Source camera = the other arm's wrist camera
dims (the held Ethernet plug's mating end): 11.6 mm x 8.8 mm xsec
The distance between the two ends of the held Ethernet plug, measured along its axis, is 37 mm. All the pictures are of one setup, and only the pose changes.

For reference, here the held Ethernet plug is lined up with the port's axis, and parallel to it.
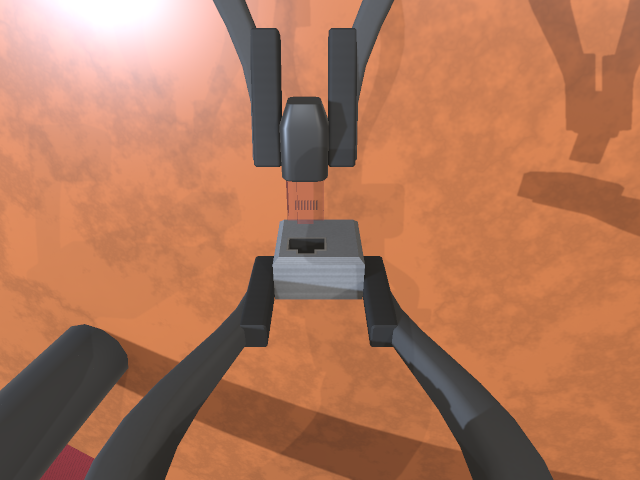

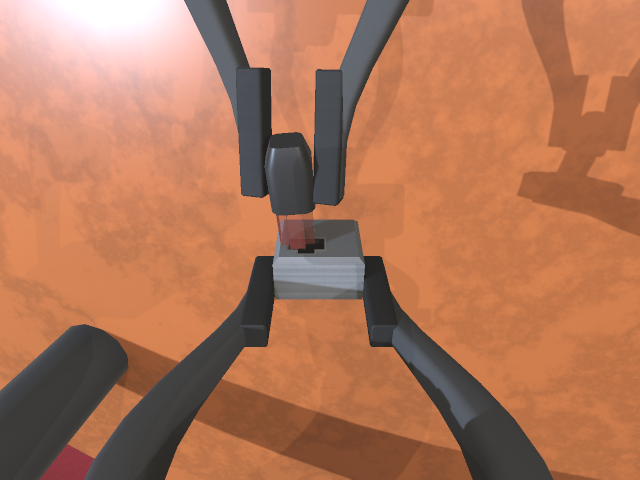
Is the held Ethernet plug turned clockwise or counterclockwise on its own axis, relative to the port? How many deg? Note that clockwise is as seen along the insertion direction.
Counterclockwise, 3°
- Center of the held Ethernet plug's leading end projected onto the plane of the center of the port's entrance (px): [298, 241]
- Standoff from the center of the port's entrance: 1.0 mm

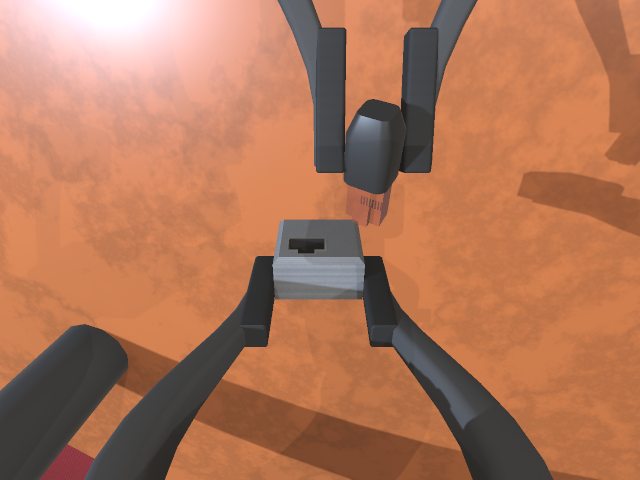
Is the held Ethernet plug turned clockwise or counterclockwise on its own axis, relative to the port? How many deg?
Clockwise, 29°
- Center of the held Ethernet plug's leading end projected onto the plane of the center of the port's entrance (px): [364, 246]
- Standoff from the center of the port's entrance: 12.3 mm

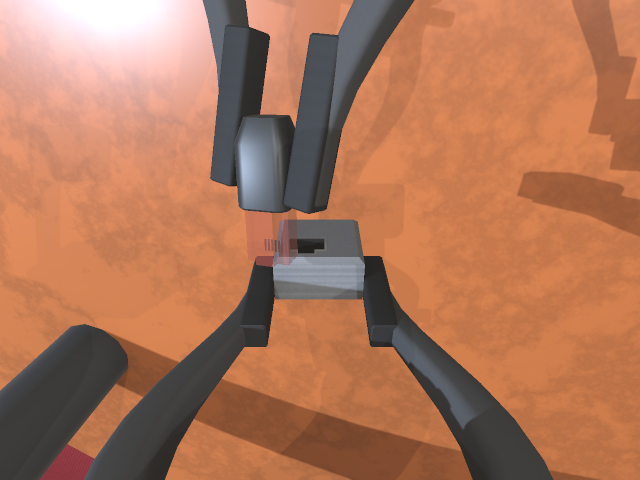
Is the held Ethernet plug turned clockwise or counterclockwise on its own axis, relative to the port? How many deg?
Clockwise, 16°
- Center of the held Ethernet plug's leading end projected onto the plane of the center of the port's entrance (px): [275, 294]
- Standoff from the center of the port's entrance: 12.5 mm

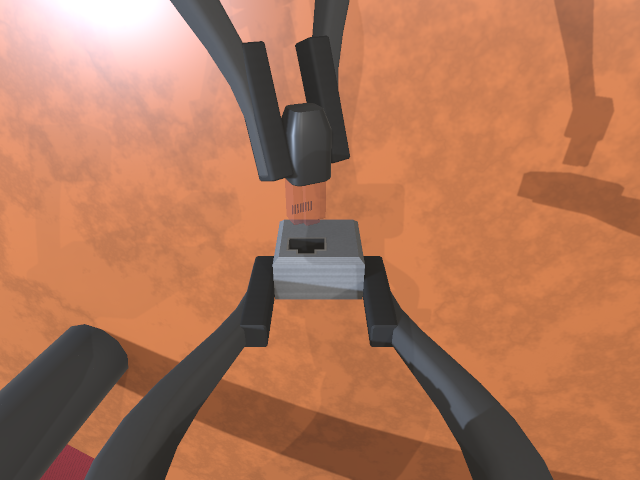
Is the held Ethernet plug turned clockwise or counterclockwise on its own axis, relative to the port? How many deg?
Counterclockwise, 26°
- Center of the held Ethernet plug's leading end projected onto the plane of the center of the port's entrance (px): [306, 237]
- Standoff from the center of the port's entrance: 7.8 mm

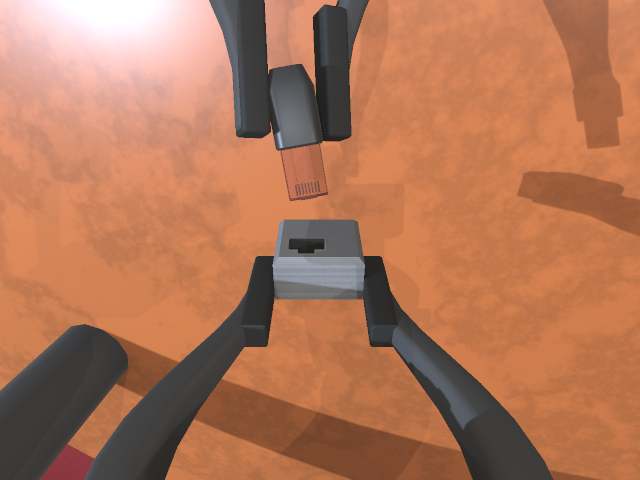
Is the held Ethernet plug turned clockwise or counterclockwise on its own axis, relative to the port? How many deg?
Counterclockwise, 3°
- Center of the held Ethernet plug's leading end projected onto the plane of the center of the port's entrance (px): [309, 252]
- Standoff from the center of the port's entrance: 20.4 mm

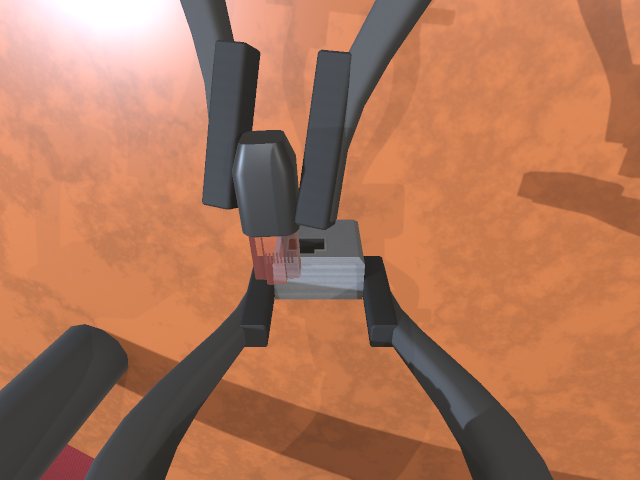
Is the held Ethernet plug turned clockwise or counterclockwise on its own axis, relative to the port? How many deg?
0°
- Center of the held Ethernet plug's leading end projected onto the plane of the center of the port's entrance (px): [280, 300]
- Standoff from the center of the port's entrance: 10.0 mm

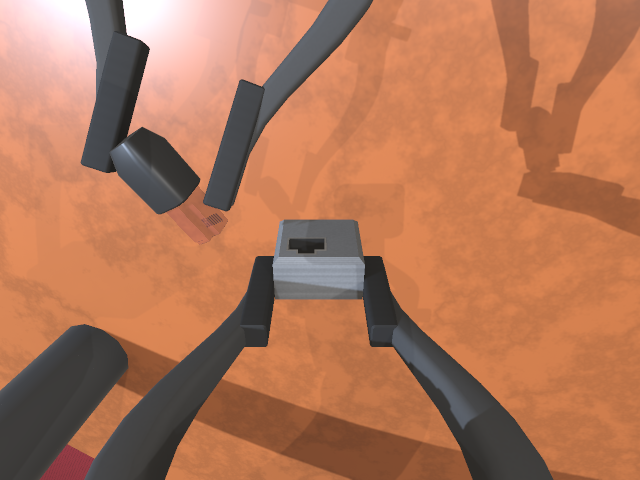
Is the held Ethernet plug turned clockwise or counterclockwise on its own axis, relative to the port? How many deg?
Clockwise, 17°
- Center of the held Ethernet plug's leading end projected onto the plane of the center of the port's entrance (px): [215, 250]
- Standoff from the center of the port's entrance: 7.2 mm
